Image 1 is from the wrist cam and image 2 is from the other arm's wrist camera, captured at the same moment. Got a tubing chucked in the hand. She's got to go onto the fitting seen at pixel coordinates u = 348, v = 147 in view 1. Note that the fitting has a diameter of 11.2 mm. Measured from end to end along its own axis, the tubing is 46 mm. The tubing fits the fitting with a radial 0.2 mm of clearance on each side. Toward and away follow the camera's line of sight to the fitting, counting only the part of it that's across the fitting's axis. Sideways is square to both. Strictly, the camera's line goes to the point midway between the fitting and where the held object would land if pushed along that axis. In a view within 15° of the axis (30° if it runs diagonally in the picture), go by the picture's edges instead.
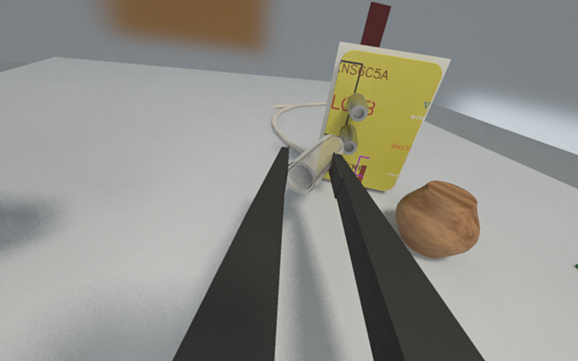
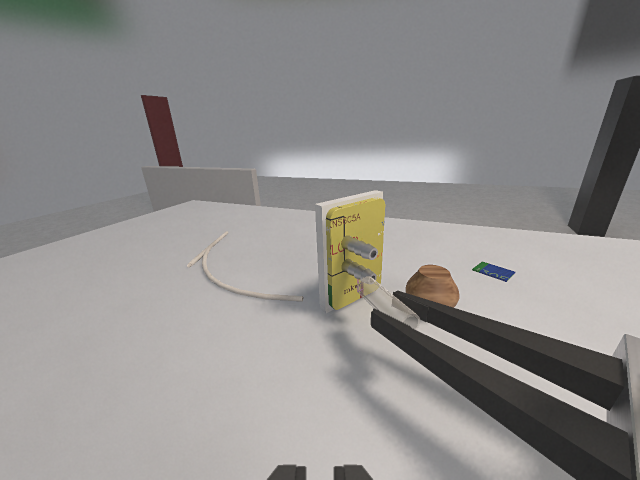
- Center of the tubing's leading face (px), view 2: x=365, y=285
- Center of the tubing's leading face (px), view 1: x=331, y=146

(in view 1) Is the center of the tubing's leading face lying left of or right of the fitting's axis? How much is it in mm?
9.7 mm left

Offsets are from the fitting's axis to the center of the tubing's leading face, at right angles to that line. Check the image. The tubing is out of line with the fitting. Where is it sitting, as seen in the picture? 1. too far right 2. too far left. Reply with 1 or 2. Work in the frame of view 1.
2
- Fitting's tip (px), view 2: x=372, y=279
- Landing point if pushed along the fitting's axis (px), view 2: x=362, y=284

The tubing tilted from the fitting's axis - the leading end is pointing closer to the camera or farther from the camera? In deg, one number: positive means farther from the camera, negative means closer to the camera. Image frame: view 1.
5

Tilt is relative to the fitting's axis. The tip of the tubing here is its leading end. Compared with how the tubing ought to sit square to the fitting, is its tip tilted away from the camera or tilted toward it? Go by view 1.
Away from the camera
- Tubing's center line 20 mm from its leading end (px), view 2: x=381, y=300
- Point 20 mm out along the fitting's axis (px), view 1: x=349, y=162
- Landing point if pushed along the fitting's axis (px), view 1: x=331, y=144

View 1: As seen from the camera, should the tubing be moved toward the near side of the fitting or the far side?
far

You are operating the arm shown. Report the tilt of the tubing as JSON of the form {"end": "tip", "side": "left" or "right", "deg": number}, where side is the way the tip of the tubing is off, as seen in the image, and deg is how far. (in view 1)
{"end": "tip", "side": "right", "deg": 14}

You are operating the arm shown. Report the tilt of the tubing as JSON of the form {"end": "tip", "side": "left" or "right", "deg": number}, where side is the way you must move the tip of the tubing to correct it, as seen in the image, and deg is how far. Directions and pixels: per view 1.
{"end": "tip", "side": "left", "deg": 14}

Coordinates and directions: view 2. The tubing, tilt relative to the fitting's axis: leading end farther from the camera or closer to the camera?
Farther

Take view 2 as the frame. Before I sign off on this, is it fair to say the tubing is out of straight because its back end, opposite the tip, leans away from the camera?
No
